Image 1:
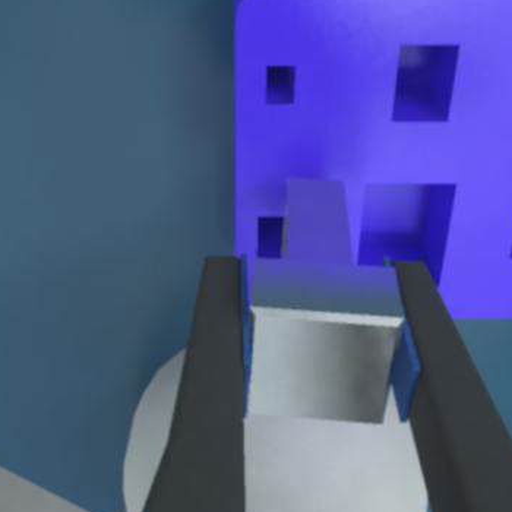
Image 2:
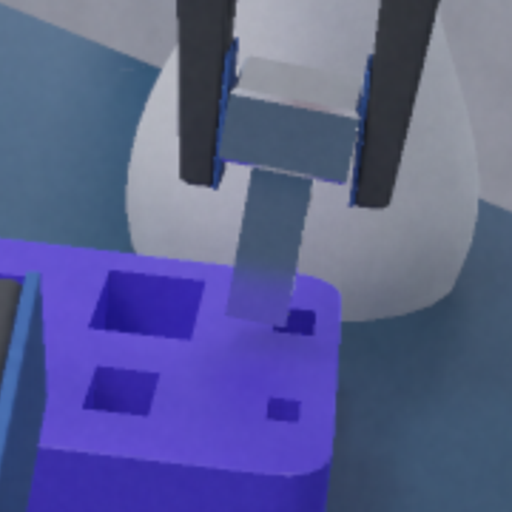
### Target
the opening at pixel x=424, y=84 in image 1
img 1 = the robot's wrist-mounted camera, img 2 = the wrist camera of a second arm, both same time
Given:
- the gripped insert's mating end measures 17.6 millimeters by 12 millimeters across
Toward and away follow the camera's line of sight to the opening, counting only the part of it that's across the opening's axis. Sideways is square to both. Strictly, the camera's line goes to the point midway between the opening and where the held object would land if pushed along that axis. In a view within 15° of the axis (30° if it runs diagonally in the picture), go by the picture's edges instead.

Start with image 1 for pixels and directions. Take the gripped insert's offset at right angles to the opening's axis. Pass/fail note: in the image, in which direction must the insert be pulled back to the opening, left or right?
Right
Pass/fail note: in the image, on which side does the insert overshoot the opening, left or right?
Left
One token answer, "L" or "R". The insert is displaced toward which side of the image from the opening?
L
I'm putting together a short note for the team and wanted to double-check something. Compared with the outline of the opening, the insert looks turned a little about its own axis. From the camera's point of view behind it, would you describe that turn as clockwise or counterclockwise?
Clockwise
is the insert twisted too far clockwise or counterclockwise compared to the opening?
clockwise
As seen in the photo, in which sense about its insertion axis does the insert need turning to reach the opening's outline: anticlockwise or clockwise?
anticlockwise
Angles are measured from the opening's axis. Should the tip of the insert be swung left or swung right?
It should be swung left.
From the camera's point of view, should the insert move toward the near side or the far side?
Toward the near side.
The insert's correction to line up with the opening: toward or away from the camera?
Toward
